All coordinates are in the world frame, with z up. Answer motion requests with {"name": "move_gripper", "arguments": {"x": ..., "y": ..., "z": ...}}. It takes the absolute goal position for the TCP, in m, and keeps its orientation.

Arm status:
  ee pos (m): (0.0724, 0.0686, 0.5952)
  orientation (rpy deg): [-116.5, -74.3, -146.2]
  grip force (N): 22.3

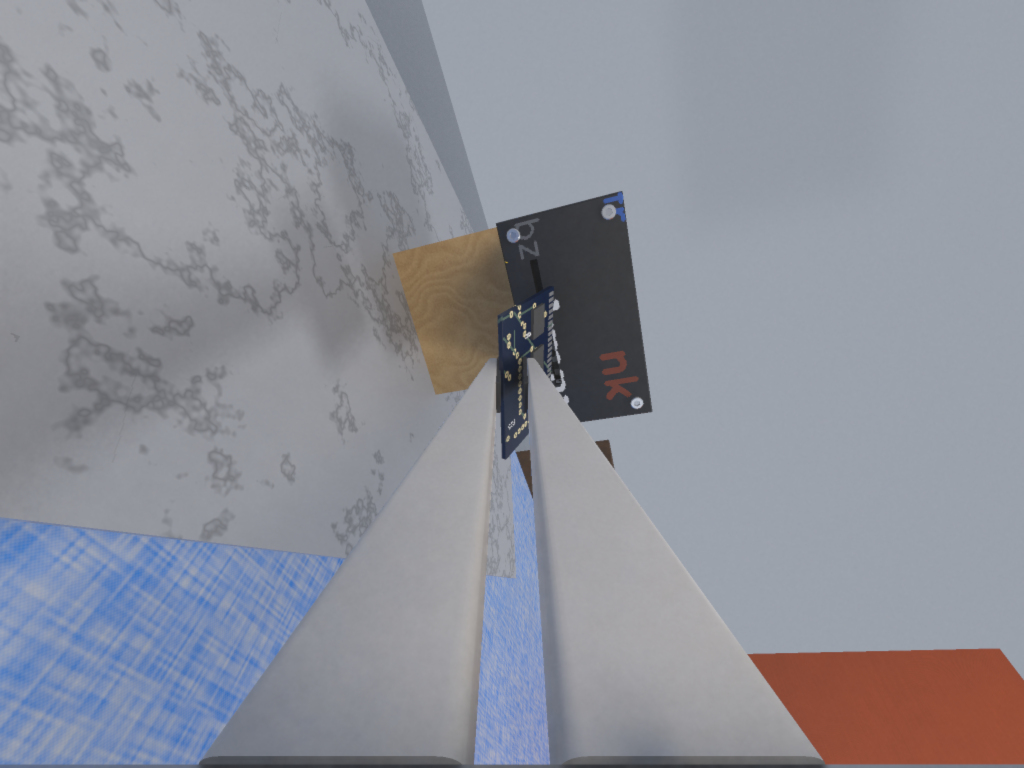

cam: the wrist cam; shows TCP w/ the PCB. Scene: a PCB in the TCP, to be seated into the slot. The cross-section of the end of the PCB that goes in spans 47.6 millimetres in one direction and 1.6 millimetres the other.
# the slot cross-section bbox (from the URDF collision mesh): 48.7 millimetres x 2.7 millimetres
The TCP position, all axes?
(0.0724, 0.0686, 0.5952)

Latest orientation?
[-116.5, -74.3, -146.2]

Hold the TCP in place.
{"name": "move_gripper", "arguments": {"x": 0.0724, "y": 0.0686, "z": 0.5952}}
